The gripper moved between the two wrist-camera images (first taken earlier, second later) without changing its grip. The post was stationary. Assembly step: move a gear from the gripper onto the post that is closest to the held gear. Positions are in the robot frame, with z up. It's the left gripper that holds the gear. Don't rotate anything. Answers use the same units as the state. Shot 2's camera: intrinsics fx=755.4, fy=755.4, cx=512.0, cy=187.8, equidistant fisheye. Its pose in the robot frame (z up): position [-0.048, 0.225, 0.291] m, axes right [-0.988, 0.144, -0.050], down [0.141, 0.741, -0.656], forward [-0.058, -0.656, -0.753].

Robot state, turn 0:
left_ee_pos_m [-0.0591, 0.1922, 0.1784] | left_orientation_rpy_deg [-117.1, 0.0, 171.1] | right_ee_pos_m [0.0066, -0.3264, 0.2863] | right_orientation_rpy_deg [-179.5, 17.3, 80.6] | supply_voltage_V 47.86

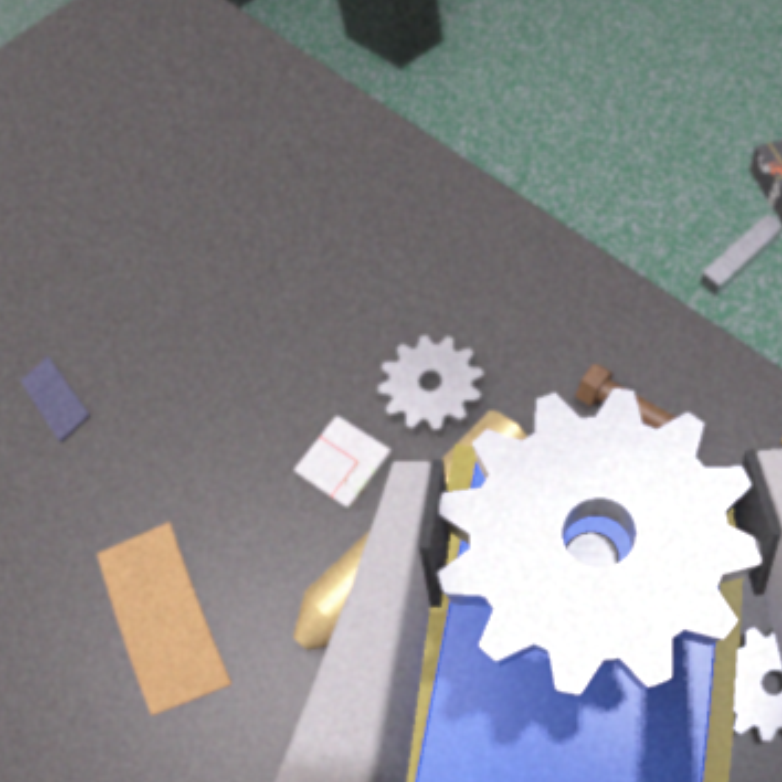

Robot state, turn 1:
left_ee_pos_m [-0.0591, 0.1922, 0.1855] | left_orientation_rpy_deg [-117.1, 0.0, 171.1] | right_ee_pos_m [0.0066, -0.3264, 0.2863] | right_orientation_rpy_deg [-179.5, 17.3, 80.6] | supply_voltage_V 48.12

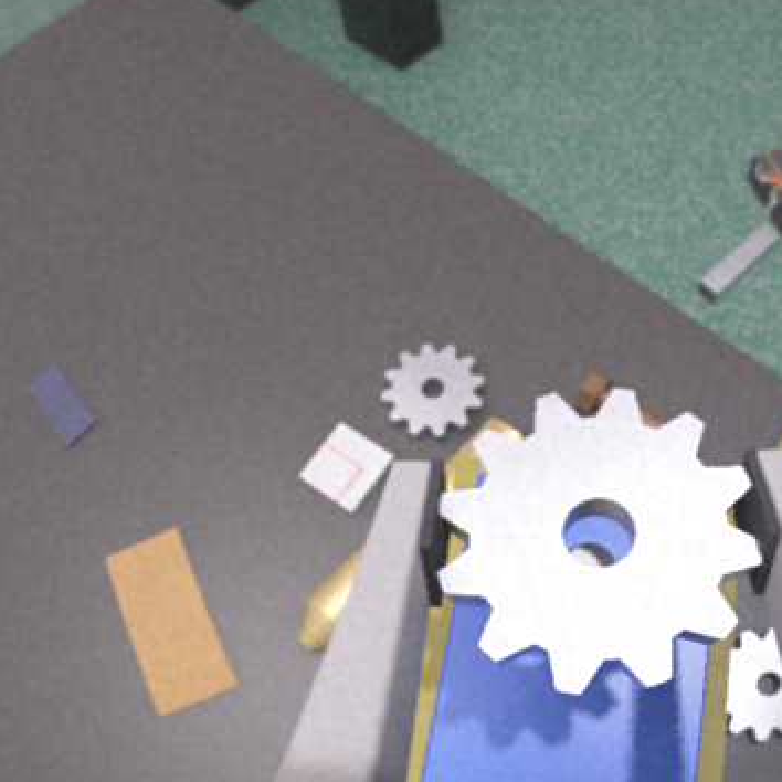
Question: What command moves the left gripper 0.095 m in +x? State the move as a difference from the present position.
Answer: [0.0950, 0.0000, 0.0000]
